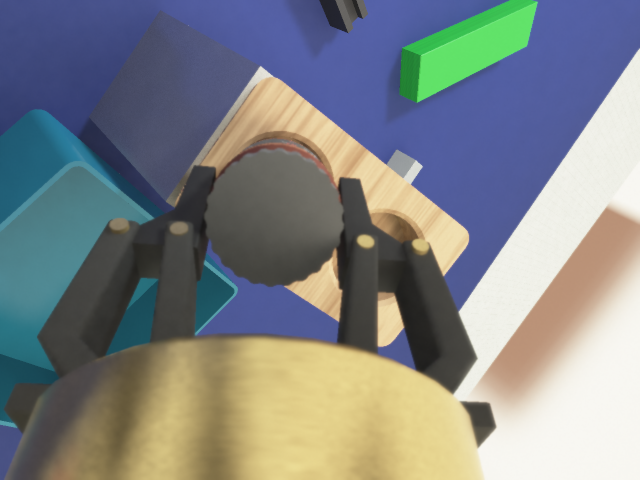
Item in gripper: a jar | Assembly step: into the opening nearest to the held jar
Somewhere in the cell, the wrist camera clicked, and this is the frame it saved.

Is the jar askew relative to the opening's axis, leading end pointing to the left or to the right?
right
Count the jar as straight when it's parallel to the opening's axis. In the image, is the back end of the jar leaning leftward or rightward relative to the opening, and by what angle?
Leftward, 7°
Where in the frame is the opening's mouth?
(280, 188)
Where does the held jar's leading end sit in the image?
(277, 189)
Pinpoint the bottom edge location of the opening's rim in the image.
(281, 237)
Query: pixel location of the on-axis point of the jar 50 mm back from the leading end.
(275, 215)
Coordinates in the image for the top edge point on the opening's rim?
(279, 136)
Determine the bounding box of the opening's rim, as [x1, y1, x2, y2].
[228, 136, 329, 237]
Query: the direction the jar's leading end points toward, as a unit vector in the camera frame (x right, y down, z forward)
[-0.07, -0.25, 0.97]
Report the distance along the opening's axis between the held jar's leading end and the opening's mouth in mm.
Unclear when looking along the axis: about 0 to 20 mm. A look from the side would help.
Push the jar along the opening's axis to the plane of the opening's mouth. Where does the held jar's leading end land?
(275, 187)
